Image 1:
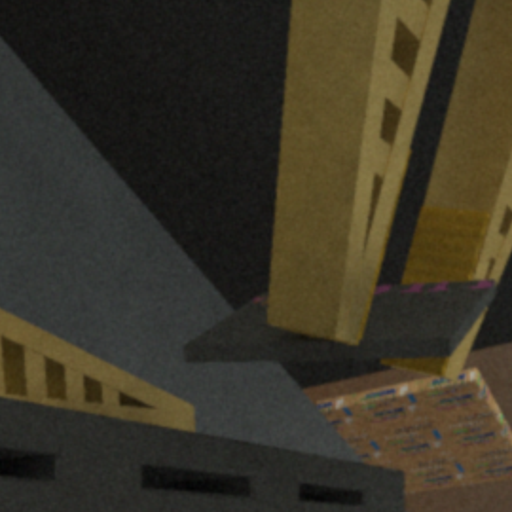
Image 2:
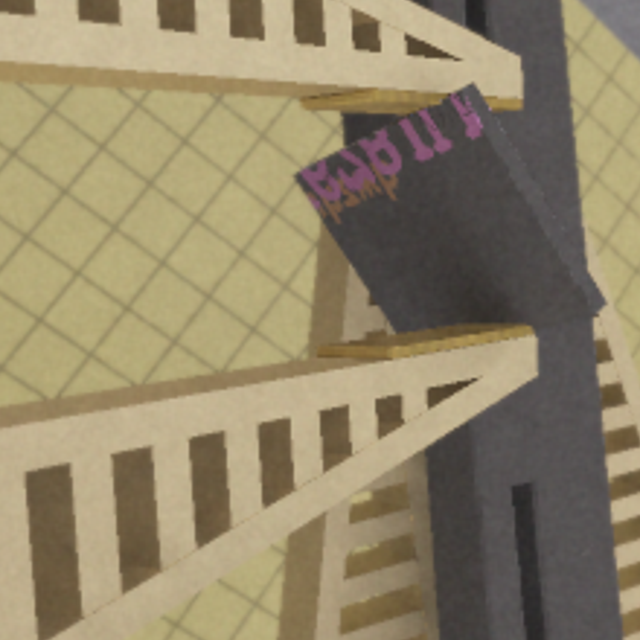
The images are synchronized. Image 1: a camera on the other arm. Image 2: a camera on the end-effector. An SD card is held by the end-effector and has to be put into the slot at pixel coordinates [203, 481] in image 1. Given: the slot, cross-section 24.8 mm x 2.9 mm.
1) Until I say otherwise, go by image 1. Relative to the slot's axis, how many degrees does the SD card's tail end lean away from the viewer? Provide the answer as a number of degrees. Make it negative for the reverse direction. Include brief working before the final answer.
If it were straight, the SD card would be seen about 58° from end-on
It's seen about 62° from end-on
Its tail end leans 62 - 58 = 4° away from the viewer, so its leading end points toward the viewer
=> 4

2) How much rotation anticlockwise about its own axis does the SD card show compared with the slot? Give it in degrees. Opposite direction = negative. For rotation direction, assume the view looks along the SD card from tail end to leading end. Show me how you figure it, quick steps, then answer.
Across its leading end, its midline runs from (225, 317) to (228, 333)
Matched to the slot, that would run from (227, 316) to (226, 333)
So it's rolled about 29° anticlockwise
=> 29

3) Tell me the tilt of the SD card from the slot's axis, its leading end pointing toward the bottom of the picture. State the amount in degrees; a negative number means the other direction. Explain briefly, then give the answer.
Leading end at (226, 325)
30 mm back along its center line: (458, 315)
If it were straight, that would be at (451, 285)
The difference has a component of 28.8 px toward the bottom of the picture
At about 9.17 px/mm, that's 28.8 / 9.17 = 3.1 mm
Its tail end leans asin(3.1 / 30) = 6° that way, so its leading end points toward the top of the picture
=> -6

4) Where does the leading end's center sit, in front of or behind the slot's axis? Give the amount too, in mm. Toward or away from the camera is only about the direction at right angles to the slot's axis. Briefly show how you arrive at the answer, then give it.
Image 1: leading end at (226, 325), slot at (203, 481)
Image 2: leading end at (360, 265), slot at (501, 265)
Let g be the gap along the axis, d the offset away from image 1's camera, and s the offset downward in image 1
s ≈ -19.5 mm
In image 1 it looks 4.4 mm out along the axis: 0.82 g + 0.57 d + 0.06 s = 4.4
In image 2 it looks -2.3 mm across the axis (down is positive): -0.99 d - 0.14 s = -2.3
Solving: g = 3.3 mm, d = 5.1 mm
=> 5.1 mm behind

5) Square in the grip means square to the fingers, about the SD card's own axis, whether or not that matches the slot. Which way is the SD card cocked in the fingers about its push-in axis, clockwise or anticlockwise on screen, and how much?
anticlockwise, 28°

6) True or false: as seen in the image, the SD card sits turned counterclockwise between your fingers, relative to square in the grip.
True

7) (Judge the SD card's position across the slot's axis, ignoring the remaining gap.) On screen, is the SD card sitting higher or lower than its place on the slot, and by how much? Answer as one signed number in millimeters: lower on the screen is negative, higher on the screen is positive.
+19.5 mm
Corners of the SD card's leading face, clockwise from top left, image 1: (181, 345), (262, 292), (265, 307), (184, 363)
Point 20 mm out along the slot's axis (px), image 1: (342, 472)
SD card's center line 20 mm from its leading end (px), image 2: (463, 227)
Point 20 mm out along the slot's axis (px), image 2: (598, 251)
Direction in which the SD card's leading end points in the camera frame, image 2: [-0.66, 0.17, 0.73]
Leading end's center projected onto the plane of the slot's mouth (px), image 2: (346, 267)
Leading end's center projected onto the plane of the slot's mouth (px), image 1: (205, 328)
